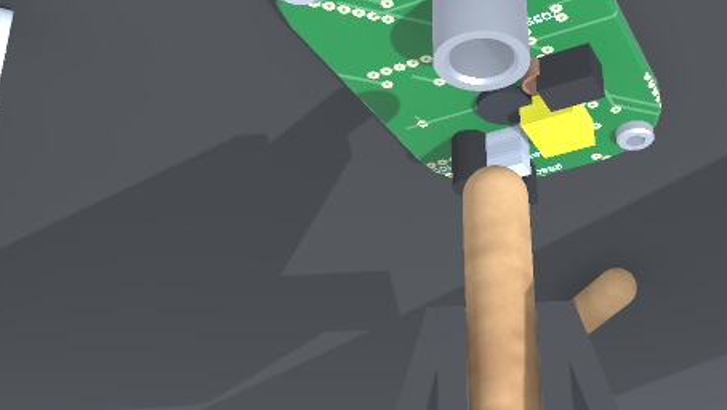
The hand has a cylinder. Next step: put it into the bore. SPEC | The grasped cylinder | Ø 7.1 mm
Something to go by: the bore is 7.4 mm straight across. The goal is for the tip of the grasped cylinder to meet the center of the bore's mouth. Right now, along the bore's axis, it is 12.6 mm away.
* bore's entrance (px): (481,62)
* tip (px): (494,170)
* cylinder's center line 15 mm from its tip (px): (500,294)
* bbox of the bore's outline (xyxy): [449, 41, 514, 81]
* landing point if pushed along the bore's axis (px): (489,77)

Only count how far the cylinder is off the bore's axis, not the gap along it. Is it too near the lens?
No
